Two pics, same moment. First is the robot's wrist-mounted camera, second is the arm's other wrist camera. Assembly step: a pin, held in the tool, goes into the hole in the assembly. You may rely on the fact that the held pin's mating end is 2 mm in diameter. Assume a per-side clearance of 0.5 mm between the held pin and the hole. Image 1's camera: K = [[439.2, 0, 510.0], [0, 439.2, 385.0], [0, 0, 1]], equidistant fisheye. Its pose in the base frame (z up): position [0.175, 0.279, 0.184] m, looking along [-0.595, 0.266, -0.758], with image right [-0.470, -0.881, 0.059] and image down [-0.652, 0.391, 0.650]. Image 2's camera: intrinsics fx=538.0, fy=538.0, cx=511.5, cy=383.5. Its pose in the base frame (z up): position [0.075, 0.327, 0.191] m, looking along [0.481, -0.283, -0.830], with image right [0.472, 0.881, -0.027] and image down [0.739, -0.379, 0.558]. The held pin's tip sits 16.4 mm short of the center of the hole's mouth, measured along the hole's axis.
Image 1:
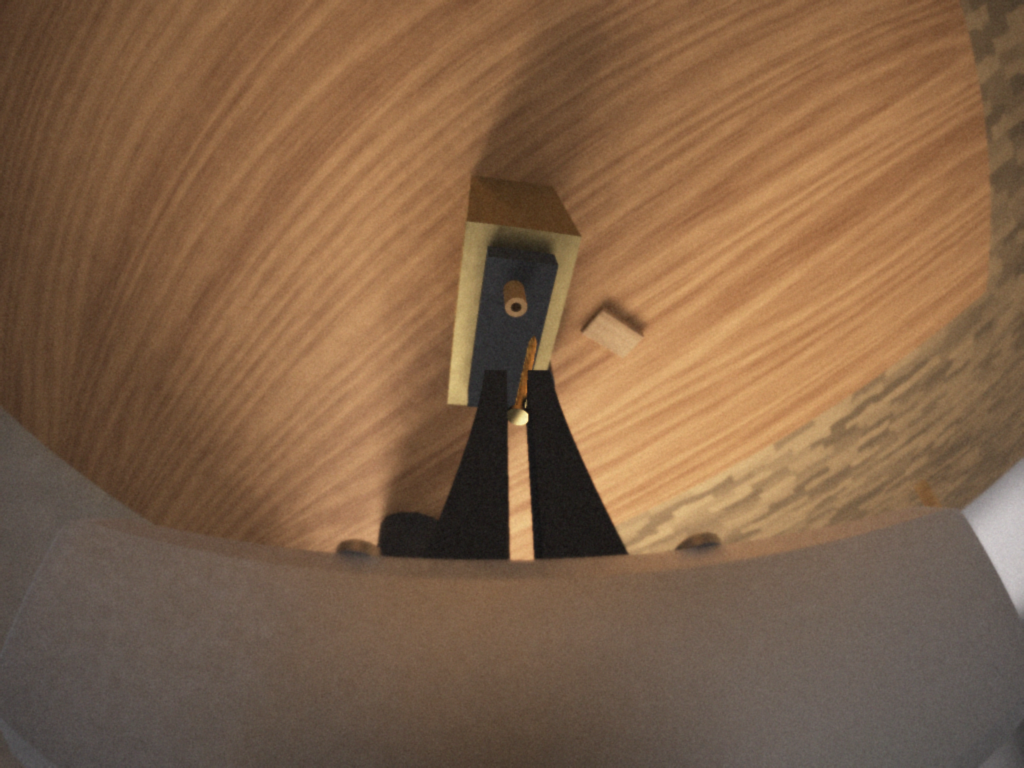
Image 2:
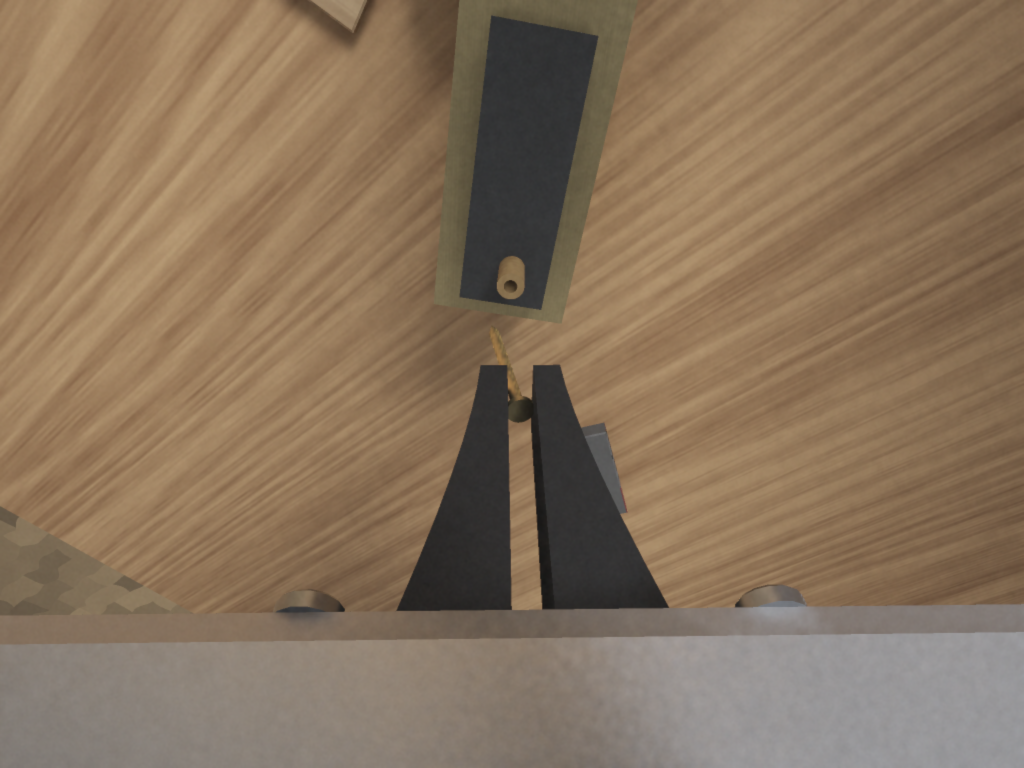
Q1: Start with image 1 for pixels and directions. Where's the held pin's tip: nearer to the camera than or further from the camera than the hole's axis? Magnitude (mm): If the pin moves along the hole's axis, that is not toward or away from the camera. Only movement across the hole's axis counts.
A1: Nearer, 0.8 mm
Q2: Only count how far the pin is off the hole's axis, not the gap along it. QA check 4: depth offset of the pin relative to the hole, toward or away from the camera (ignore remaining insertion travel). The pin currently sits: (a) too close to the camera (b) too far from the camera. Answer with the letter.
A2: a
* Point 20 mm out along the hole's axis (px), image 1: [522, 349]
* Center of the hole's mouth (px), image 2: [510, 286]
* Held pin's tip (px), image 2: [491, 326]
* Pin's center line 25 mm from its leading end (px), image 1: [519, 405]
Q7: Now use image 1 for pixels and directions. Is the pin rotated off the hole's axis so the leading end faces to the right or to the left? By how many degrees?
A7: Right, 12°
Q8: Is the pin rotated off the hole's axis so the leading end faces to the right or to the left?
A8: Right
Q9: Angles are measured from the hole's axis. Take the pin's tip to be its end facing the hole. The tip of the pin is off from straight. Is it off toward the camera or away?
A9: away
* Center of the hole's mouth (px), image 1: [516, 307]
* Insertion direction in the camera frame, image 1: [-0.06, -0.65, 0.76]
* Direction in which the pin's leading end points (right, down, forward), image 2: [-0.19, -0.55, 0.81]
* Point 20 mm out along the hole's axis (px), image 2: [507, 329]
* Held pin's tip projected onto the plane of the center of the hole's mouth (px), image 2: [496, 292]
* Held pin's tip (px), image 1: [534, 336]
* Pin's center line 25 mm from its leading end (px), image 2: [516, 398]
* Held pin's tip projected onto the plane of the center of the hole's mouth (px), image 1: [528, 302]
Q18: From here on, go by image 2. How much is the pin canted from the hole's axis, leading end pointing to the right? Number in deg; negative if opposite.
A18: -12
